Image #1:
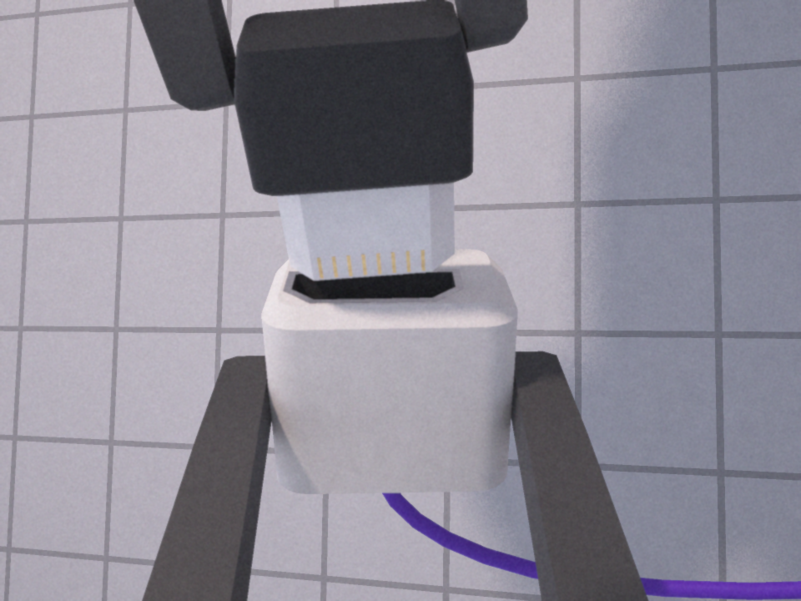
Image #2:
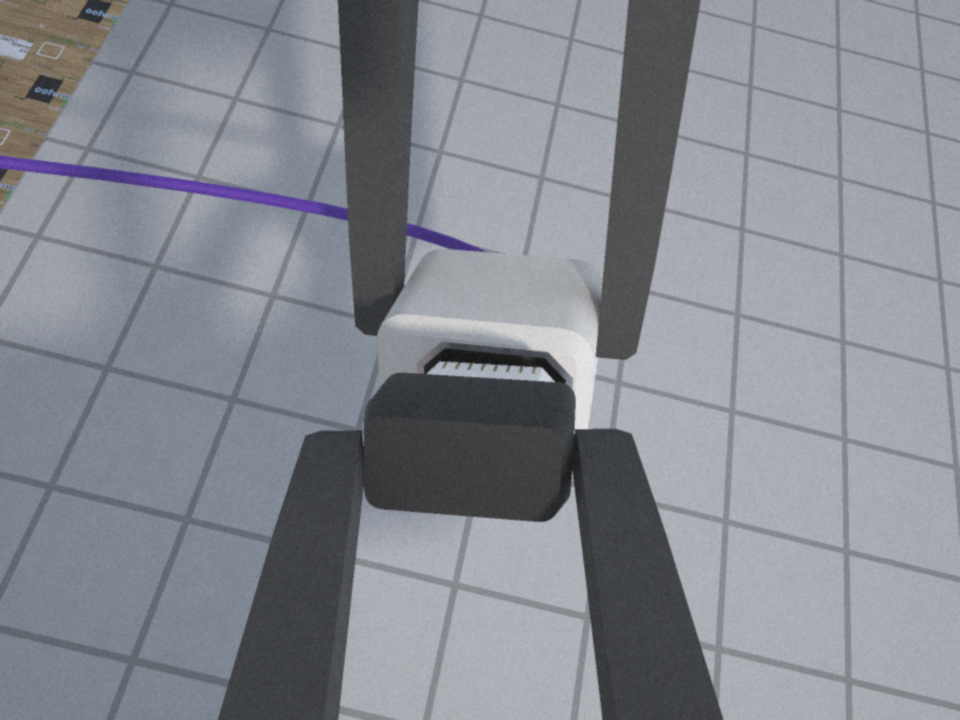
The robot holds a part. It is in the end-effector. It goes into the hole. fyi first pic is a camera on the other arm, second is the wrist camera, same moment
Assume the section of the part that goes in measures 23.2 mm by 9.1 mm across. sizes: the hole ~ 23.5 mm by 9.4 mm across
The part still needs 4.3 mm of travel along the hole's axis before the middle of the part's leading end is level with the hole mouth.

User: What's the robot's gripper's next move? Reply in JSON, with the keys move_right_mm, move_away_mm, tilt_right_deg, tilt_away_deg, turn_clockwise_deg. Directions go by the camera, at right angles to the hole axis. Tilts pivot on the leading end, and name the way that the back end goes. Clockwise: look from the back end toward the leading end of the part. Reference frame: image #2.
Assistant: {"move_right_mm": -0.1, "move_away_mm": 0.0, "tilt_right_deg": 1, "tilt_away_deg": 15, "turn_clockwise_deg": 1}
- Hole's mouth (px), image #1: (373, 285)
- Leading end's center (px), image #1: (372, 257)
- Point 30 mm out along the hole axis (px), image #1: (368, 68)
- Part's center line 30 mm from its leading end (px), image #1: (351, 48)
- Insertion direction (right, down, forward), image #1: [0.01, 0.91, 0.42]
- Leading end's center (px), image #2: (489, 391)
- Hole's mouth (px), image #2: (493, 377)
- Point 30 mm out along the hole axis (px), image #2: (456, 492)
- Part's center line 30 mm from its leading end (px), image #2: (463, 461)
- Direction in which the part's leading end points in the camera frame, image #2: [0.13, -0.26, 0.96]
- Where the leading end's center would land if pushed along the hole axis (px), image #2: (494, 377)
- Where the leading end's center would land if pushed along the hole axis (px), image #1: (373, 285)
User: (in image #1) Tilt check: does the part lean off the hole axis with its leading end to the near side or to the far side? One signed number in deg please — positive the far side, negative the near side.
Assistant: 15.0
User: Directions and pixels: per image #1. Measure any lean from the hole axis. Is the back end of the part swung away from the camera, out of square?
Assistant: No
